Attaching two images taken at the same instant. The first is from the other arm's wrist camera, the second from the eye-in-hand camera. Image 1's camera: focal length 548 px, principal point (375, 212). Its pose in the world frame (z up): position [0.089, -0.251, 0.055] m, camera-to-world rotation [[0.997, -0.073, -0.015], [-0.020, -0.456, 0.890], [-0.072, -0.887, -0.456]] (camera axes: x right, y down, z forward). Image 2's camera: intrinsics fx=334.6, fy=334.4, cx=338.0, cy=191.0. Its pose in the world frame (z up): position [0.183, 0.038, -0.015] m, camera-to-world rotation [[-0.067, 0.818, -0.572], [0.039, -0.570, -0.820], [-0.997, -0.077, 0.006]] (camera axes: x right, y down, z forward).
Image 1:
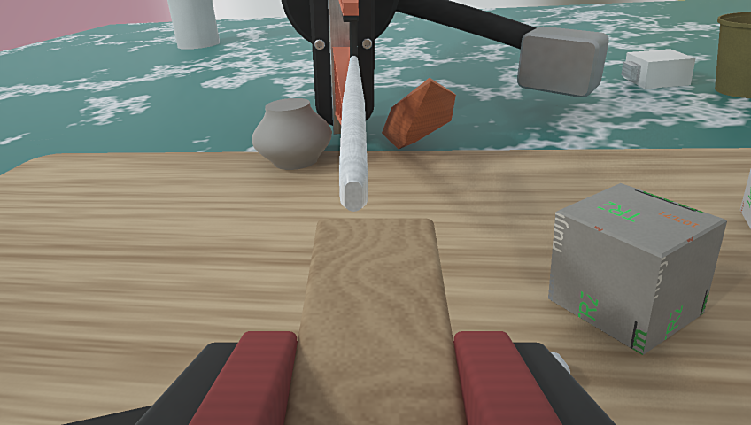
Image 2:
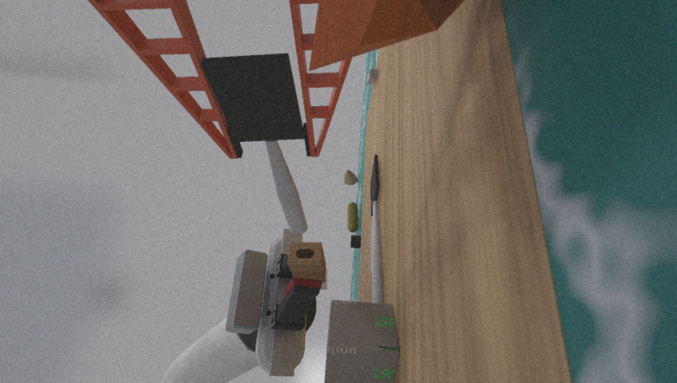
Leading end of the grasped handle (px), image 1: (353, 196)
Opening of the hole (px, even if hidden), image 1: (375, 278)
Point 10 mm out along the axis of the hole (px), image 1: (375, 242)
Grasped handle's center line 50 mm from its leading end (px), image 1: (353, 102)
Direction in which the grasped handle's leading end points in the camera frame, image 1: [0.03, 0.54, -0.84]
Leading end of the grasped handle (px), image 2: (299, 231)
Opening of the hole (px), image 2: (304, 253)
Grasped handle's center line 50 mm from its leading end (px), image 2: (285, 185)
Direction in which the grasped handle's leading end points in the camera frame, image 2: [0.06, 0.58, 0.81]
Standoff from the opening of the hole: 25 mm
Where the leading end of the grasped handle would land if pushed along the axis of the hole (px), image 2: (304, 247)
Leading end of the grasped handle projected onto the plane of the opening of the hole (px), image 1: (348, 277)

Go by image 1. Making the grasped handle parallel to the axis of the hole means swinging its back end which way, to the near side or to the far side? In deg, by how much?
Far side, 1°

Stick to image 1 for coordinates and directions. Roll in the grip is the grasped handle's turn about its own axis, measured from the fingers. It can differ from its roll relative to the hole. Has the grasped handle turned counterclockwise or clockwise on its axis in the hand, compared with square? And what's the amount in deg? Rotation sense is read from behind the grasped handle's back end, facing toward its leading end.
0°

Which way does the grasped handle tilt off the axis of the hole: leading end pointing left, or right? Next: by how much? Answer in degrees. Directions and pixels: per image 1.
Right, 2°

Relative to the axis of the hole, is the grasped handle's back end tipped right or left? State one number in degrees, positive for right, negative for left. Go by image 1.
-2

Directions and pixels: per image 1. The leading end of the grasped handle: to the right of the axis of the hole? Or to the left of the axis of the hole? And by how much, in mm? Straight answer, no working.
Left, 4 mm

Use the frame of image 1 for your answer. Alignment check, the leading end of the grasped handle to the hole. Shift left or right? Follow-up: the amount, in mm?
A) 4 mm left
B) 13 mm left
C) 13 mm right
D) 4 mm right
D

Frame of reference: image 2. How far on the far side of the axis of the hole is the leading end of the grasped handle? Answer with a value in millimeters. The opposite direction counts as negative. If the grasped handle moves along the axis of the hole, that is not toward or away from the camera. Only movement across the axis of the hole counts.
+4
